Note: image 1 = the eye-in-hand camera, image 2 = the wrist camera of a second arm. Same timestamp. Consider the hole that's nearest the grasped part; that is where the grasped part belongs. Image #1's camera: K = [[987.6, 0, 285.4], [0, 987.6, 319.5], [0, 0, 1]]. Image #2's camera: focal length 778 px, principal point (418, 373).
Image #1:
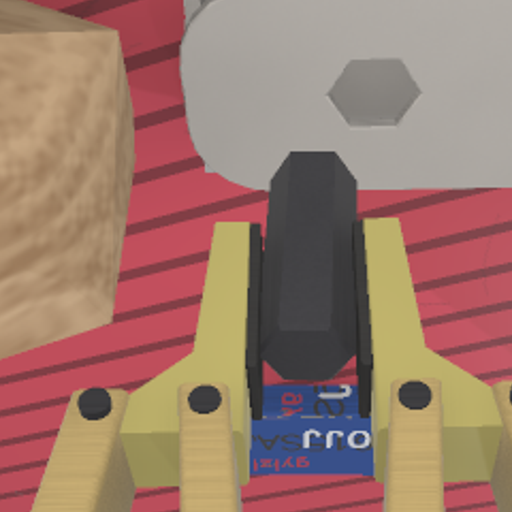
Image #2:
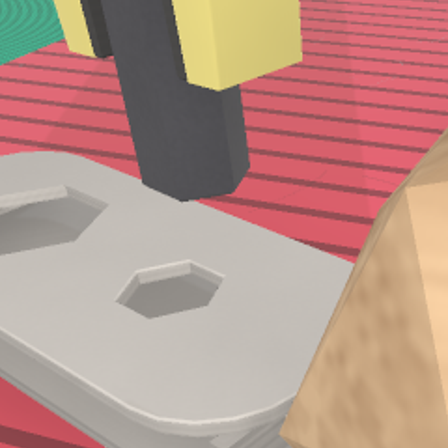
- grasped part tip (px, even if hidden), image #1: (313, 178)
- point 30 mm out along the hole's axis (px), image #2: (127, 110)
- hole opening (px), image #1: (374, 95)
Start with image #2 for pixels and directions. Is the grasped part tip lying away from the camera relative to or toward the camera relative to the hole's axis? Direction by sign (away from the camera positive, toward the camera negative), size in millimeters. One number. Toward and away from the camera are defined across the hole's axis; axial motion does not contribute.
-8.9
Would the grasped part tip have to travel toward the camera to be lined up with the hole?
no
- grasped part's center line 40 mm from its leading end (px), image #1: (305, 353)
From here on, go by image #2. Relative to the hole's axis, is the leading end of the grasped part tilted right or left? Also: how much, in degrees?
left, 1 degree
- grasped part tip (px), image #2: (198, 179)
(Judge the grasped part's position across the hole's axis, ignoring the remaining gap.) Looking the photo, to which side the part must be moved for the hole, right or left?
Left
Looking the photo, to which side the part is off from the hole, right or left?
Right
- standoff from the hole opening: 21.9 mm
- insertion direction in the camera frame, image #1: [0.01, -0.76, 0.65]
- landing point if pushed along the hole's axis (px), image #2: (223, 306)
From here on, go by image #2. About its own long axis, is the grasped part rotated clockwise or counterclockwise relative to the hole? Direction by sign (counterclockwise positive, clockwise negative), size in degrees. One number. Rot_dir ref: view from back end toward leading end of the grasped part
0
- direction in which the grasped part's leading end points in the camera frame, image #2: [-0.02, 0.77, 0.64]
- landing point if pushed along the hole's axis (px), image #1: (313, 101)
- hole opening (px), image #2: (170, 287)
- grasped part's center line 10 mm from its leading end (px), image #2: (186, 112)
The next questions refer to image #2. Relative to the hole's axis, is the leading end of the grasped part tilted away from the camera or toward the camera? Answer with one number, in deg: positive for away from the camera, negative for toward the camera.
2
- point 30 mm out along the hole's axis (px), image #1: (381, 202)
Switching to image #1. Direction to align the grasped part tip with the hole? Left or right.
right
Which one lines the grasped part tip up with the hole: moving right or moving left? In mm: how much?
right, 11.7 mm
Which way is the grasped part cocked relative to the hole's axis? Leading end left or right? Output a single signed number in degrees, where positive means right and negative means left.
2
